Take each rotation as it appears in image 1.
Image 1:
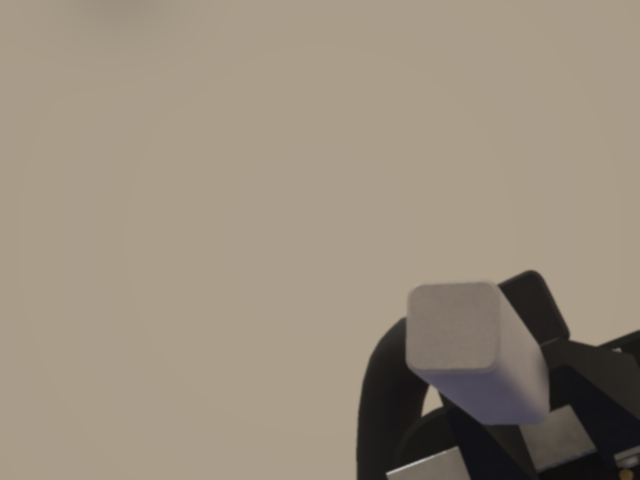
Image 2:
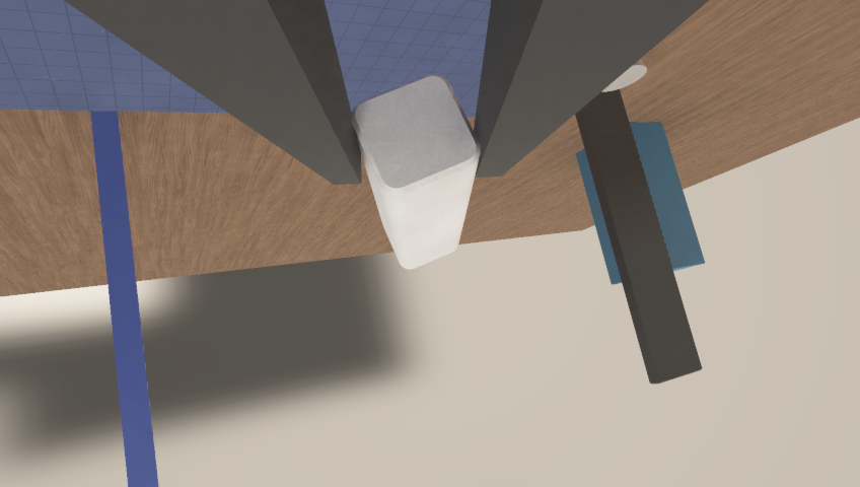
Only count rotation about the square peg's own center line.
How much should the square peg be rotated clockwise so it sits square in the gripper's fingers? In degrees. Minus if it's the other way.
-20.5
